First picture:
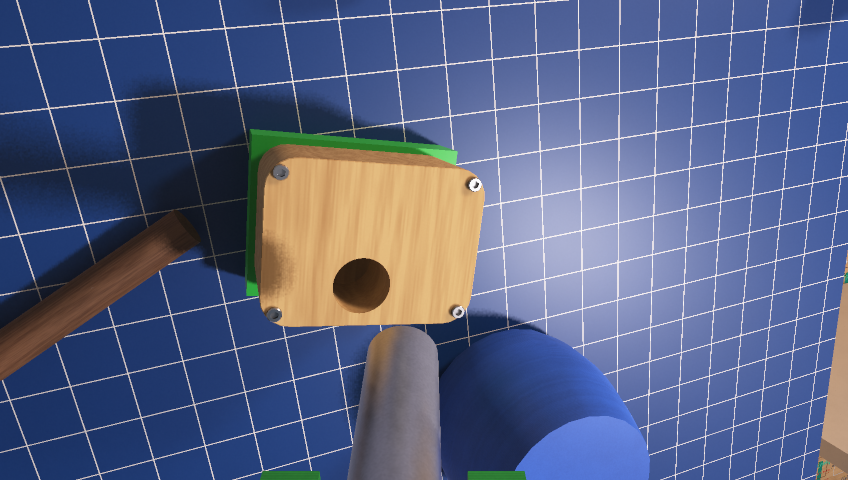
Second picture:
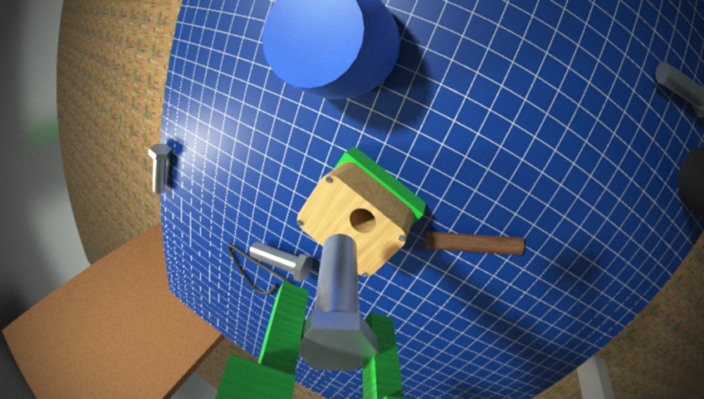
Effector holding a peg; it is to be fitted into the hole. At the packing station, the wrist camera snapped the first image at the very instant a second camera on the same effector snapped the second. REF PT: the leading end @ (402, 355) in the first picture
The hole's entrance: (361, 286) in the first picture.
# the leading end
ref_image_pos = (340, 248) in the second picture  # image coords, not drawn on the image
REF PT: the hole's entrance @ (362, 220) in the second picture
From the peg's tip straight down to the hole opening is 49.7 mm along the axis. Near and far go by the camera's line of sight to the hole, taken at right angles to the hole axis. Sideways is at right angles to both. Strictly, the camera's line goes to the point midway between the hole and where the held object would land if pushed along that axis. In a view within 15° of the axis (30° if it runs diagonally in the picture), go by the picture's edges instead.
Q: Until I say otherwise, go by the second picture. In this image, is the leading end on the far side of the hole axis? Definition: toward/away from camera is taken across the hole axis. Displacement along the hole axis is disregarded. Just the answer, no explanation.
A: no

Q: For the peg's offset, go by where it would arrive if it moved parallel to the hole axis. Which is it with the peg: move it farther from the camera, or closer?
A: Move it farther from the camera, 5.3 mm.
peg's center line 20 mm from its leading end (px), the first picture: (400, 398)
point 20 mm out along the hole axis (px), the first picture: (373, 305)
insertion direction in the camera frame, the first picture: [-0.31, -0.27, 0.91]
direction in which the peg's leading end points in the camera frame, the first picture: [0.00, -0.42, 0.91]
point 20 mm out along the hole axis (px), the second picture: (354, 233)
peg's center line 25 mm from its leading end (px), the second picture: (338, 273)
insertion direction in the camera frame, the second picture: [0.34, -0.37, 0.86]
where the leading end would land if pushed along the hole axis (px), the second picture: (363, 214)
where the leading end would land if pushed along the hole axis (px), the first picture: (367, 298)

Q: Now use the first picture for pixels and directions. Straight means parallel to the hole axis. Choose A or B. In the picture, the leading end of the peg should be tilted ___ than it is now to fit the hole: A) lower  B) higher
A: A

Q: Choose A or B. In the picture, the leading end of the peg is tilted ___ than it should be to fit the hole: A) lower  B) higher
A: B
